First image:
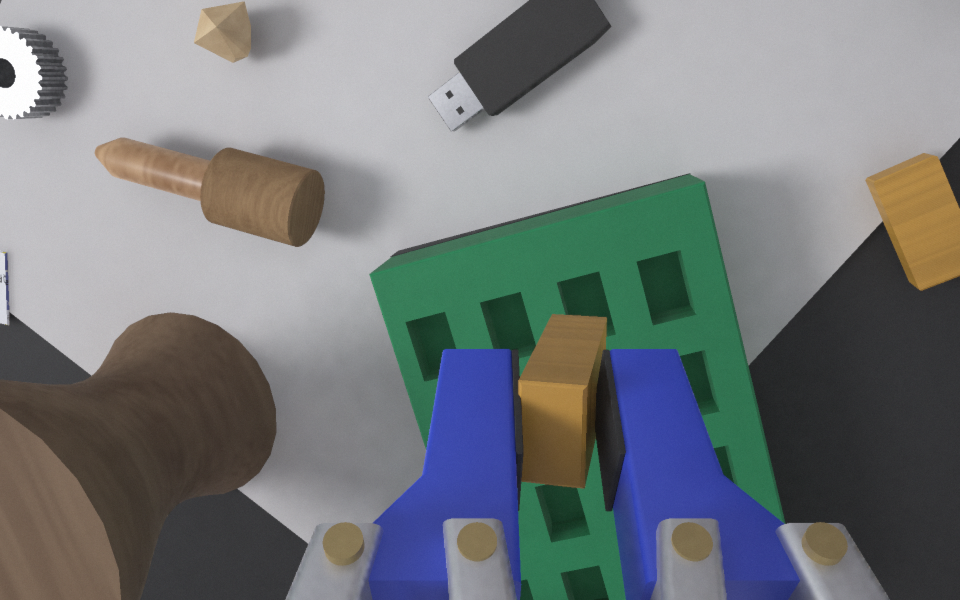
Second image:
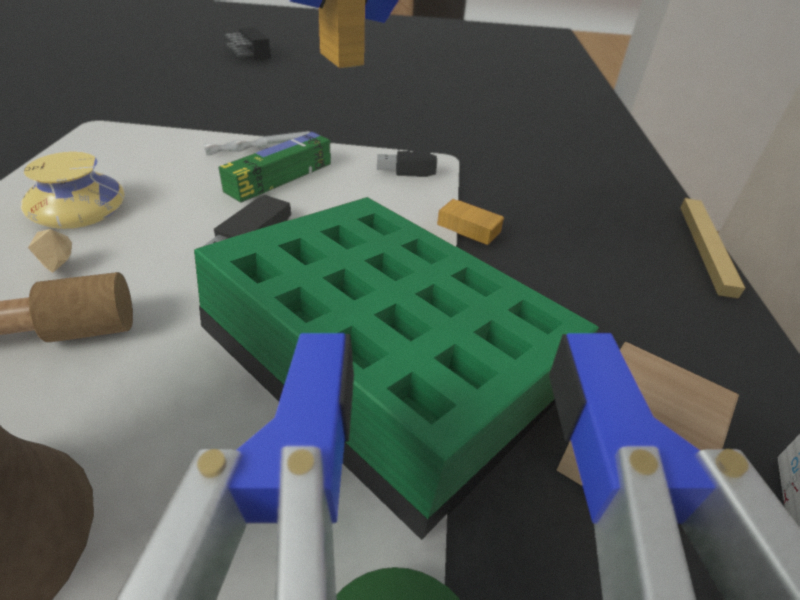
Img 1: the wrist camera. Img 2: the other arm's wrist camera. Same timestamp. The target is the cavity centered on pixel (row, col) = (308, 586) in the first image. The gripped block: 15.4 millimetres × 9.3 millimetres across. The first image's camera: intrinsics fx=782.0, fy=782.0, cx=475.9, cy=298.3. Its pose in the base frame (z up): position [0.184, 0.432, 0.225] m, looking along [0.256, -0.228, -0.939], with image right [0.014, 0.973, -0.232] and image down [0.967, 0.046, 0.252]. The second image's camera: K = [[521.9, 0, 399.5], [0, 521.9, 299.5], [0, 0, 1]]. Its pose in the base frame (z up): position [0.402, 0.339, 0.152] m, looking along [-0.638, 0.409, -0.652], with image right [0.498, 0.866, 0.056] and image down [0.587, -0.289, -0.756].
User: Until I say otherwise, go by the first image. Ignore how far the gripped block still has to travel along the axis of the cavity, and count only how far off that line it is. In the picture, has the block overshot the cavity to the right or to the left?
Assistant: It has overshot to the left.
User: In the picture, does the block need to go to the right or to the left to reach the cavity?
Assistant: It needs to go to the right.
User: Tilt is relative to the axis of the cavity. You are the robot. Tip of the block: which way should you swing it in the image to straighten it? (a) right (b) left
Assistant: b
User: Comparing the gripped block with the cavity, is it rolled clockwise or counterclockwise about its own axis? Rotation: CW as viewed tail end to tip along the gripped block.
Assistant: clockwise
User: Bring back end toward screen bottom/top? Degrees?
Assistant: Toward screen top, 3°
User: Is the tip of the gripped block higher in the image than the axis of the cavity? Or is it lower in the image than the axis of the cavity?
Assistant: higher
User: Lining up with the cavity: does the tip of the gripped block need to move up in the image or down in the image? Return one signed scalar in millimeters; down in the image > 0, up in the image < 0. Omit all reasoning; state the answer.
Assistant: +7
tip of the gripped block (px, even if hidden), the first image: [578, 356]
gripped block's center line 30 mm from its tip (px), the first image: [552, 432]
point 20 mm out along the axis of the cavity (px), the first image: [587, 328]
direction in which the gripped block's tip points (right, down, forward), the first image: [0.24, -0.28, 0.93]
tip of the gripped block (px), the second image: [341, 59]
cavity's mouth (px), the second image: [343, 236]
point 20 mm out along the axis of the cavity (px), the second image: [347, 191]
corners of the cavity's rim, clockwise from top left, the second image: [319, 231], [339, 224], [367, 241], [347, 249]
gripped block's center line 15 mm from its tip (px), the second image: [341, 11]
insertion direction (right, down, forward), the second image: [-0.14, 0.80, 0.58]
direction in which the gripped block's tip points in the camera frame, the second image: [-0.06, 0.74, 0.67]
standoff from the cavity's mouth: 66 mm
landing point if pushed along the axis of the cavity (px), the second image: [330, 229]
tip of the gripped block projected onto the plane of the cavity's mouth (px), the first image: [576, 280]
